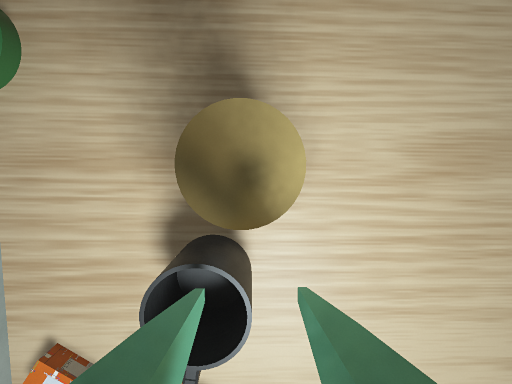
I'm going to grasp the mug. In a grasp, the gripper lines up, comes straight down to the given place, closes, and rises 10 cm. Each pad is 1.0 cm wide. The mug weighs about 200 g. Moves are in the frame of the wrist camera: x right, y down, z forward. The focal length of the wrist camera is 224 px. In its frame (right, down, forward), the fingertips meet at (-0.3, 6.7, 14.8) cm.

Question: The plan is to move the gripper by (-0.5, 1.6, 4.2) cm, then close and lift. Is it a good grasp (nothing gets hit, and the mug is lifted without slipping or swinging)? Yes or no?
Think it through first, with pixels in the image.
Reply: Open fingertips: (210, 290) and (282, 289)
Their height above the table: 5.3 cm
Way in: clear.
The fingers overlap it by 2.5 cm from their tips.
Width at the pads: 0.6 cm
Once gripped, the pads press on it about 10° from head-on.
Weight: about 200 g
Center of mass: (206, 293), 4.2 cm horizontally from the middle of where it's gripped
The pads can hold that.
Answer: Yes

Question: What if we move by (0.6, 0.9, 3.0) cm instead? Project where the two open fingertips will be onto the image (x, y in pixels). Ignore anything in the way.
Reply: (221, 289) and (298, 288)

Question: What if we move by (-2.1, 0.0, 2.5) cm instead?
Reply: (185, 279) and (264, 278)
